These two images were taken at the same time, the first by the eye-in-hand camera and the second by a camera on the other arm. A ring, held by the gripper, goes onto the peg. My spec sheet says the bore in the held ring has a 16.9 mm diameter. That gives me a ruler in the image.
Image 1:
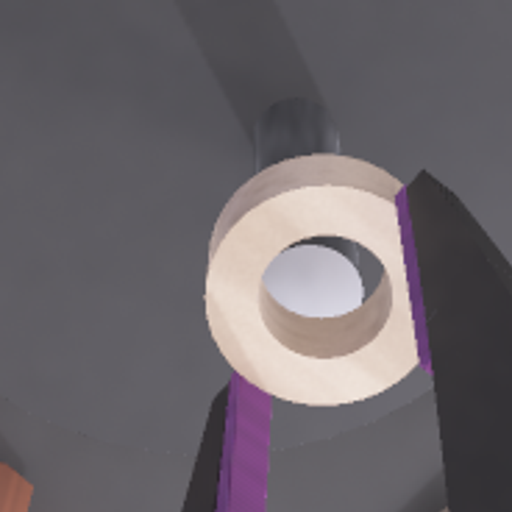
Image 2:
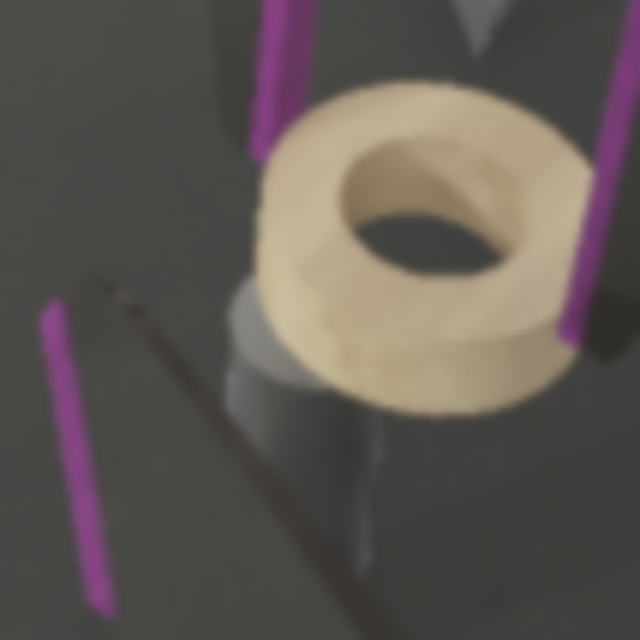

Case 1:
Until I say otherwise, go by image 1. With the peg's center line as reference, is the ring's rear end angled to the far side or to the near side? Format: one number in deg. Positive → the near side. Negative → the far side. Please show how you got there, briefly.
Leading end at (322, 259)
10 mm back along its center line: (325, 295)
If it were straight, that would be at (326, 297)
The difference has a component of 2.2 px to the near side
At about 7.2 px/mm, that's 2.2 / 7.2 = 0.3 mm
Its rear end leans asin(0.3 / 10) = 2° that way, so its leading end points to the far side
Answer: 2
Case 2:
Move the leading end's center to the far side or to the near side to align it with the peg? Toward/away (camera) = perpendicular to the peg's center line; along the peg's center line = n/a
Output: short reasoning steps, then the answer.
Image 1: leading end at (322, 259), peg at (308, 294)
Image 2: leading end at (421, 282), peg at (311, 322)
Let g be the gap along the axis, d the offset away from image 1's camera, and s the offset to the right in image 1
s ≈ 2.3 mm
In image 1 it looks -4.3 mm out along the axis: 0.49 g + 0.87 d - 0.01 s = -4.3
In image 2 it looks 4.7 mm out along the axis: 0.62 g - 0.17 d - 0.77 s = 4.7
Solving: g = 7.9 mm, d = -9.4 mm
Answer: far side
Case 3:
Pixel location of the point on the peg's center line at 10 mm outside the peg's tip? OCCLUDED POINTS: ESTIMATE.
(311, 332)
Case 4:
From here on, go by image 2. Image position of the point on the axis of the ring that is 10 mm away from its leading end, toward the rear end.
(433, 209)
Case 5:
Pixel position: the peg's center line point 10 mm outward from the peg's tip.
(316, 254)
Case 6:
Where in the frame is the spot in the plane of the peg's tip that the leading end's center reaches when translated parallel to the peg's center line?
(414, 335)
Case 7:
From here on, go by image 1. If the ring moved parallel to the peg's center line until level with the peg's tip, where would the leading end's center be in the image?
(319, 232)
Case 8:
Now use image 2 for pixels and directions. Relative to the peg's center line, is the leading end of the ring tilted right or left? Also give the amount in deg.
left, 1°
